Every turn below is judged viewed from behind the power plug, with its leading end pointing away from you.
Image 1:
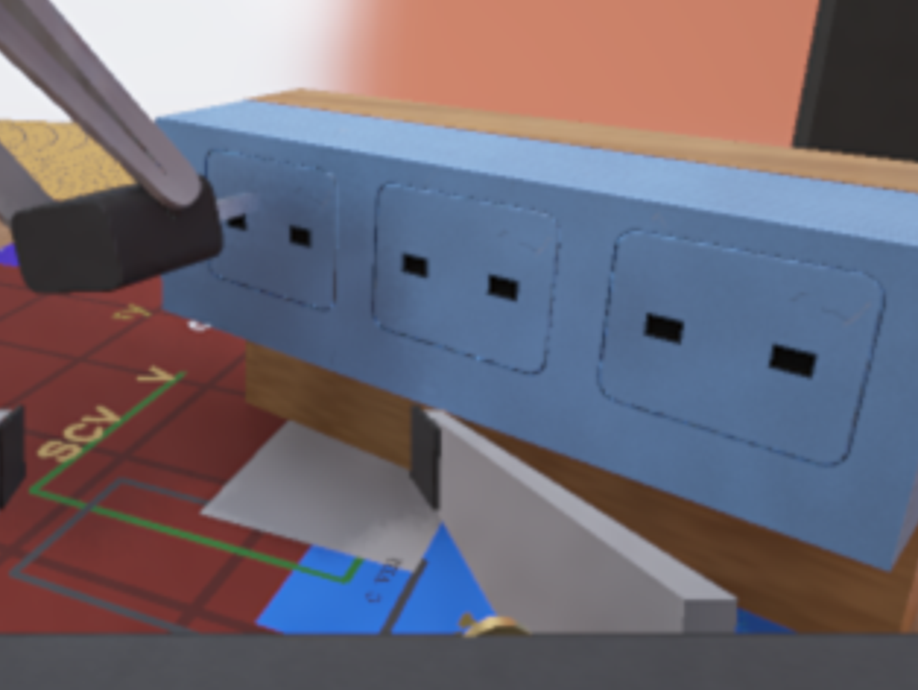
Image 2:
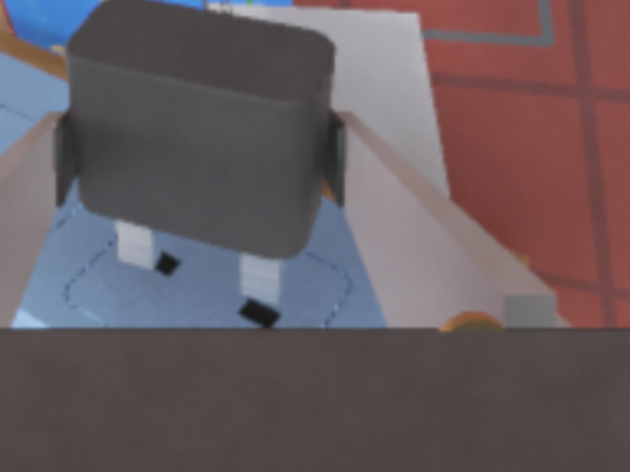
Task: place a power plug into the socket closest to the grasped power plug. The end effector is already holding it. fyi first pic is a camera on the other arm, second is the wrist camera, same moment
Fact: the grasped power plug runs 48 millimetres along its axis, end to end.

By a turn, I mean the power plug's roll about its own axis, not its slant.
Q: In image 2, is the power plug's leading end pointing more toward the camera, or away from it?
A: away
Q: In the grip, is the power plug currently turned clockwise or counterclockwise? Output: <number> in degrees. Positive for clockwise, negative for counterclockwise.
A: 19
